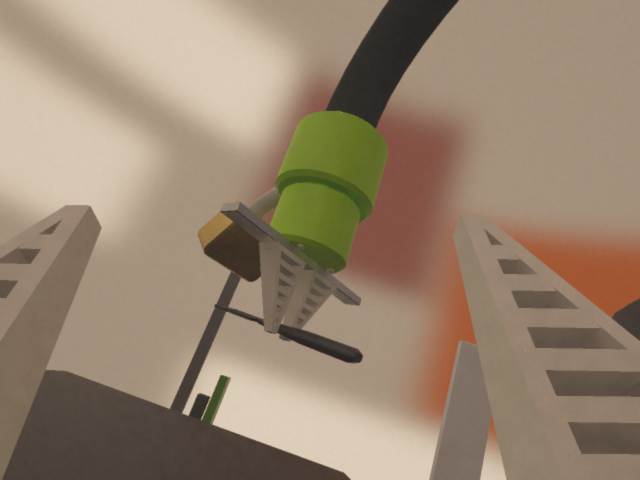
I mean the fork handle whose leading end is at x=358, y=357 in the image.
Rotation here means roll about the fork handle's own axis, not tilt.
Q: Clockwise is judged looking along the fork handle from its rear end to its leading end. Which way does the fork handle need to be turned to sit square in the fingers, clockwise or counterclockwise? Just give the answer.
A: counterclockwise
